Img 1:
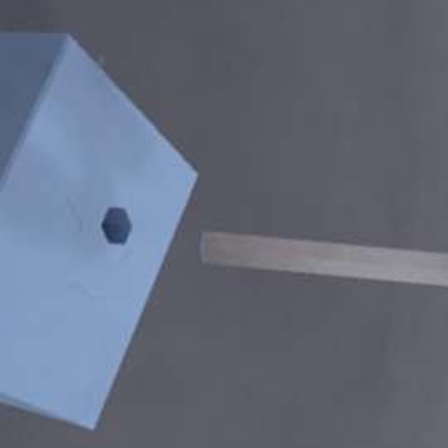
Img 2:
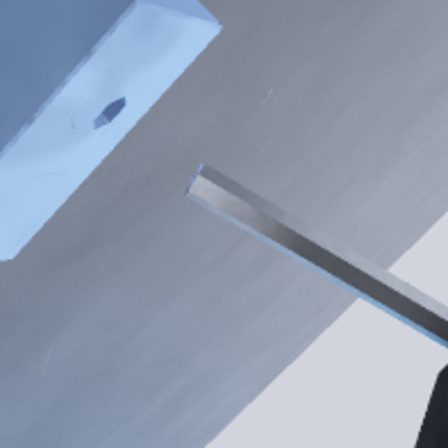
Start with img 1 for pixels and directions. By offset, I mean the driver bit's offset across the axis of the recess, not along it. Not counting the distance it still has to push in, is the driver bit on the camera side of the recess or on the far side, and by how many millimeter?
On the far side, 4 mm.
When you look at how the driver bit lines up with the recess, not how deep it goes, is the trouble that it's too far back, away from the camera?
Yes
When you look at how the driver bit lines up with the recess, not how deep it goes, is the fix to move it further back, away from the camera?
No
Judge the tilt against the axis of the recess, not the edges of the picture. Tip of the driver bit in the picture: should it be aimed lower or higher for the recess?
higher
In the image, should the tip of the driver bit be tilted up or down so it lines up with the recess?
up
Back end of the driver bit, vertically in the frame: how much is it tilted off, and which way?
4°, up
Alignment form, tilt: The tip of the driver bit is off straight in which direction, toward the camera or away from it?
The tip is off straight by 22° toward the camera.
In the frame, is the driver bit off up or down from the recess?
down
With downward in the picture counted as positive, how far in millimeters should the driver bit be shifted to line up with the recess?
-1 mm
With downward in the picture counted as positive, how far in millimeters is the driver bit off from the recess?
+1 mm
